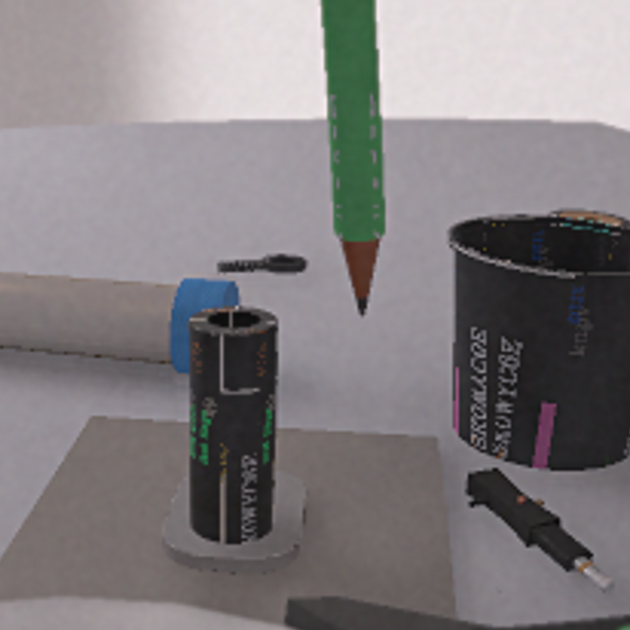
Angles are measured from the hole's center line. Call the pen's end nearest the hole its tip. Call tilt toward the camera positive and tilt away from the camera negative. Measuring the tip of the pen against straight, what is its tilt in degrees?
-9°

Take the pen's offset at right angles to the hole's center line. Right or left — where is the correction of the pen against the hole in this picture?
Left

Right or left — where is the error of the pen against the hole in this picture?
Right

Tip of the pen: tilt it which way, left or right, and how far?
4° to the left

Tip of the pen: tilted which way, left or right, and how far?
4° to the right

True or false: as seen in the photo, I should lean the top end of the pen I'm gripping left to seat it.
False
